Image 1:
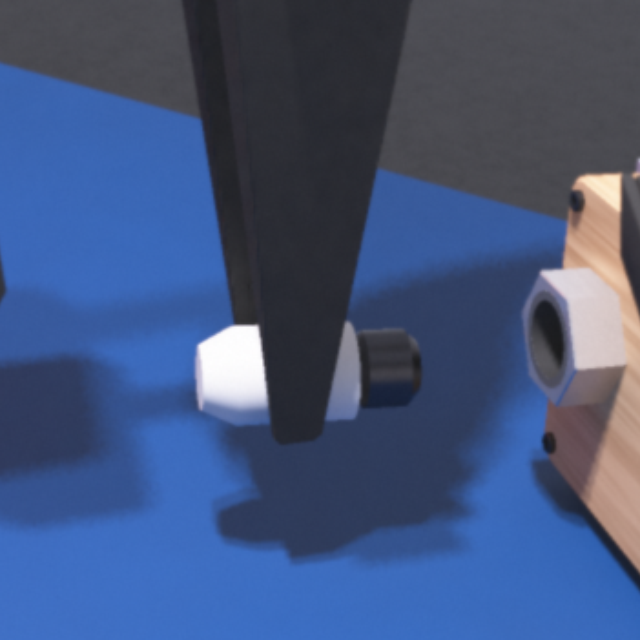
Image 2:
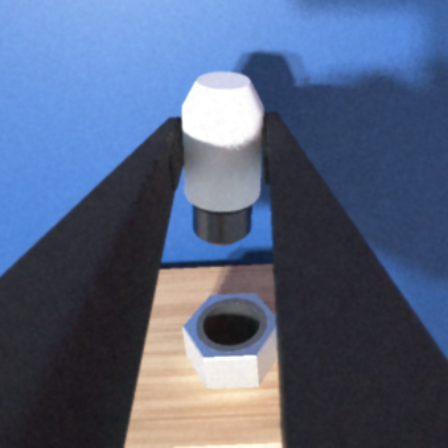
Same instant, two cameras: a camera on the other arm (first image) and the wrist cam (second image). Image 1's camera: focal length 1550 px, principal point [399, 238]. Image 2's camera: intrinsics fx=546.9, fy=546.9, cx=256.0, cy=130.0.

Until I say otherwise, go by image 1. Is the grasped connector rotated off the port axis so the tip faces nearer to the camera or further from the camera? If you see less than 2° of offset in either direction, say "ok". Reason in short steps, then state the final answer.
If it were straight, the grasped connector would be seen about 71° from end-on
It's seen about 76° from end-on
Its rear end leans 76 - 71 = 5° further from the camera, so its tip points nearer to the camera
Answer: nearer
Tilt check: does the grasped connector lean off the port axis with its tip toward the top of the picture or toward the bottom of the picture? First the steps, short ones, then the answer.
Tip at [415, 366]
30 mm back along its center line: [274, 374]
If it were straight, that would be at [277, 379]
The difference has a component of 5.9 px toward the top of the picture
At about 4.87 px/mm, that's 5.9 / 4.87 = 1.2 mm
Its rear end leans asin(1.2 / 30) = 2° that way, so its tip points toward the bottom of the picture
Answer: down
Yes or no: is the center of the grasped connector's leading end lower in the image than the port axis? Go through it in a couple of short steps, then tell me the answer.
Tip at [415, 366], port at [547, 339]
Gap along the axis ≈ 30.4 mm
Pushed straight in, it lands at [546, 354]
Its miss has a component of 15.4 px toward the bottom of the picture
Scale that way ≈ 4.62 px/mm
Offset = 15.4 / 4.62 = 3.3 mm
Answer: yes
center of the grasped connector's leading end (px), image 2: [222, 233]
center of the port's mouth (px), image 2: [231, 323]
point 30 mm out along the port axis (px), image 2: [223, 241]
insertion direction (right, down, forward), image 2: [0.06, 0.90, 0.43]
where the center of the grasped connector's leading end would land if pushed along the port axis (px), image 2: [230, 314]
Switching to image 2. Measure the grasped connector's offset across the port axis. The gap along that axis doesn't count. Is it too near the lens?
No
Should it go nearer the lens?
Yes
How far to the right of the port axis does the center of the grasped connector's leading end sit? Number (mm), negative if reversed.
0.0
